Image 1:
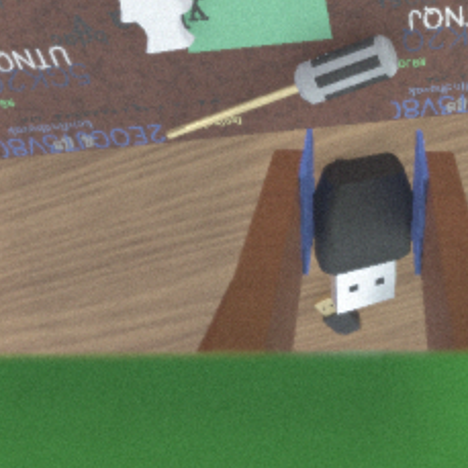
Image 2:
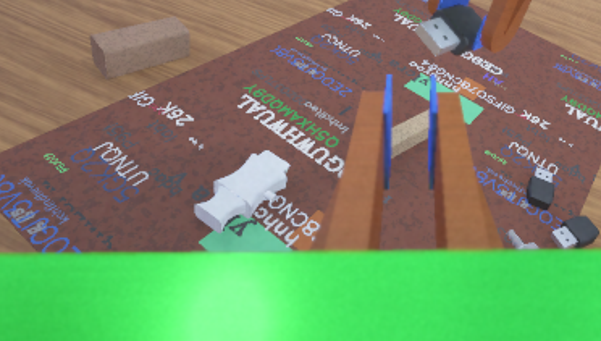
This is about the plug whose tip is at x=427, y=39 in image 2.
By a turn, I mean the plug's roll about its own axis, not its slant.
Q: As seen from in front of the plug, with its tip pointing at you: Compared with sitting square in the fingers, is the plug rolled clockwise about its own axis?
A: Yes
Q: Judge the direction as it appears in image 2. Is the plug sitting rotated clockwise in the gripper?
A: Yes
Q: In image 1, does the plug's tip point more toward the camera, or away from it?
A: Away
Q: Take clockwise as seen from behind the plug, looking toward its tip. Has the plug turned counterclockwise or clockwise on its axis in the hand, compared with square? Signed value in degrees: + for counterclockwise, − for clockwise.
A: 19
